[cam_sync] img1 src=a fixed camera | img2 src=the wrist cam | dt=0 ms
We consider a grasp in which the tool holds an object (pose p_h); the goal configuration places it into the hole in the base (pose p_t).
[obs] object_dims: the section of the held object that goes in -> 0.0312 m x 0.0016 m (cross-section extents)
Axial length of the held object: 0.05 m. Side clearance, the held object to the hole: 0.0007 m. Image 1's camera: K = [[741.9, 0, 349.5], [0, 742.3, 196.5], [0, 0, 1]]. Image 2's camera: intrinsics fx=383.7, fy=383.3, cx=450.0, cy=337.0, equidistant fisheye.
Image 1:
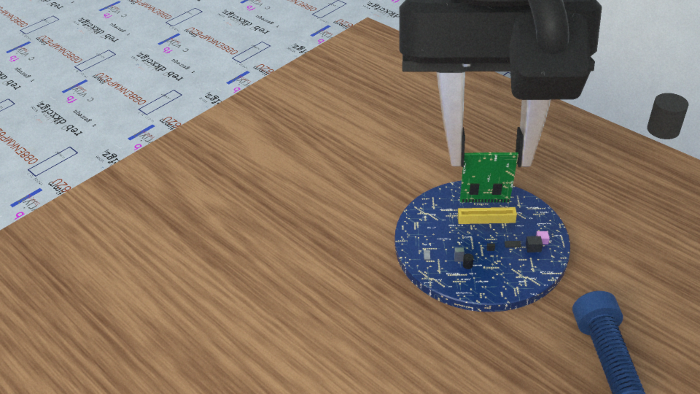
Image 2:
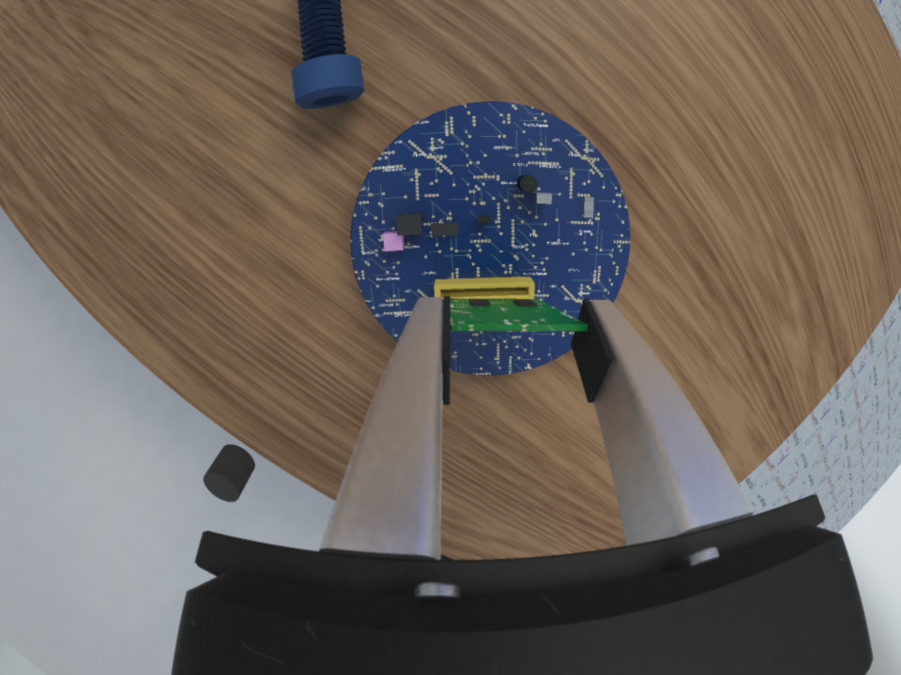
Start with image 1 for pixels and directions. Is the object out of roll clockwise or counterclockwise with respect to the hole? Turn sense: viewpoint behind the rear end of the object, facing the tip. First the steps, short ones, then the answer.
Across its tip, its midline runs from [459, 201] to [509, 201]
Matched to the hole, that would run from [459, 202] to [509, 200]
So it's rolled about 2° clockwise
Answer: clockwise

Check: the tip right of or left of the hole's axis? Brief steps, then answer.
Tip at [484, 201], hole at [487, 211]
Gap along the axis ≈ 9.0 mm
Pushed straight in, it lands at [483, 211]
Its miss has a component of 3.6 px left
Scale that way ≈ 1.58 px/mm
Offset = 3.6 / 1.58 = 2.3 mm
Answer: left

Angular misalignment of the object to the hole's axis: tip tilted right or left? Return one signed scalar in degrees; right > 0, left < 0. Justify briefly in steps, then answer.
Tip at [484, 201]
30 mm back along its center line: [488, 173]
If it were straight, that would be at [488, 165]
The difference has a component of 0.9 px right
At about 1.68 px/mm, that's 0.9 / 1.68 = 0.5 mm
Its rear end leans asin(0.5 / 30) = 1° that way, so its tip points left
Answer: -1

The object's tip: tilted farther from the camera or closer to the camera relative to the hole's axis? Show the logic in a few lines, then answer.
Tip at [484, 201]
30 mm back along its center line: [488, 173]
If it were straight, that would be at [488, 165]
The difference has a component of 6.9 px closer to the camera
At about 1.07 px/mm, that's 6.9 / 1.07 = 6.4 mm
Its rear end leans asin(6.4 / 30) = 12° that way, so its tip points farther from the camera
Answer: farther

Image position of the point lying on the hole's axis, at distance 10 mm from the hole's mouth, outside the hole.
[488, 200]

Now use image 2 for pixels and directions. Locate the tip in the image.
[493, 300]

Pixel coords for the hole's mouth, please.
[484, 292]

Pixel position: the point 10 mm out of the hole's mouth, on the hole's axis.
[487, 301]

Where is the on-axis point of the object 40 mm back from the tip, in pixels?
[514, 320]

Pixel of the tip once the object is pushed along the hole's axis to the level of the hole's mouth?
[491, 292]

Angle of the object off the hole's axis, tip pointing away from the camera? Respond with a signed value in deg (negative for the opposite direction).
12

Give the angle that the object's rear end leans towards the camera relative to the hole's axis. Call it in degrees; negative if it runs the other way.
12
